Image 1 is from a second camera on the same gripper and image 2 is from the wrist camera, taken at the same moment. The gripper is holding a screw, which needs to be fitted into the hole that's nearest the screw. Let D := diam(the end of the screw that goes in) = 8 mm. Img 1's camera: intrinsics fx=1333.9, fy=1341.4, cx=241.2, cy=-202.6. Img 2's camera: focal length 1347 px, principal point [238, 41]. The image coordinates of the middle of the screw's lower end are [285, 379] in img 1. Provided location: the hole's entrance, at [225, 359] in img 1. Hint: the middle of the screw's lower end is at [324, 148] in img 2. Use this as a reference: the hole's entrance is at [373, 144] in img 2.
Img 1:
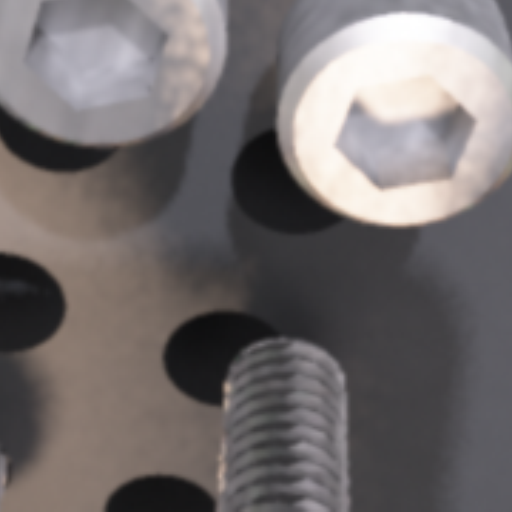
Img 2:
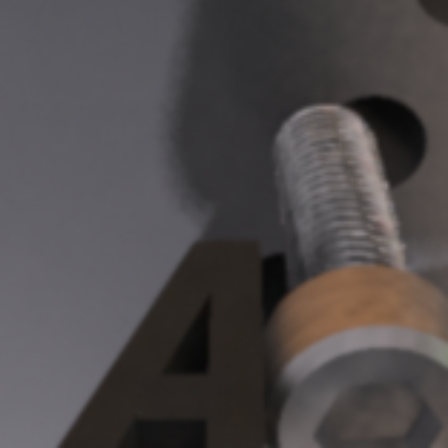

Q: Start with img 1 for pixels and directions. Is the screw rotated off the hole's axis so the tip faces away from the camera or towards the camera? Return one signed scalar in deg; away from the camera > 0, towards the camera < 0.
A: 0
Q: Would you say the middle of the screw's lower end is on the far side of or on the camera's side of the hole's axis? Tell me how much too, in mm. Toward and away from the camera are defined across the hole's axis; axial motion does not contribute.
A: 0 mm
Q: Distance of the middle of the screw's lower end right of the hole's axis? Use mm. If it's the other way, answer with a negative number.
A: 4
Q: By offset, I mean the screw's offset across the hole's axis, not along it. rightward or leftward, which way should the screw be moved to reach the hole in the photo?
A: leftward
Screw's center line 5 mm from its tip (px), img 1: [284, 441]
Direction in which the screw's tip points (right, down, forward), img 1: [0.04, -0.38, 0.92]
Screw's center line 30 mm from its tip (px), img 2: [367, 377]
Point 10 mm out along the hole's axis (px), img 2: [386, 204]
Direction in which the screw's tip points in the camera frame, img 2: [-0.02, -0.37, 0.93]
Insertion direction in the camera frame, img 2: [0.00, -0.36, 0.93]
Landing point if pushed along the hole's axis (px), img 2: [323, 138]
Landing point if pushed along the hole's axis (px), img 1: [284, 359]
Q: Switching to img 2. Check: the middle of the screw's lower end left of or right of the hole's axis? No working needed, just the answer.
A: Left
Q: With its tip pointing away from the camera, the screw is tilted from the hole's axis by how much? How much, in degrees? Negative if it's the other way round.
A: 0
